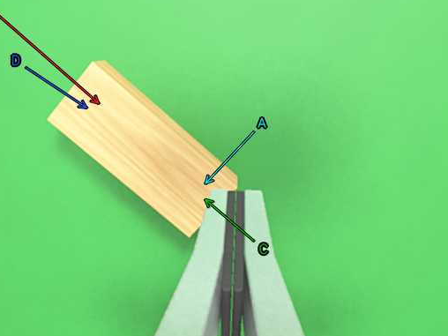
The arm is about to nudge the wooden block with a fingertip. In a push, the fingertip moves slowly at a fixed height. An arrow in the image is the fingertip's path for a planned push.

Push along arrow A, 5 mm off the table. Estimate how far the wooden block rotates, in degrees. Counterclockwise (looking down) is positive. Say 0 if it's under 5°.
-28
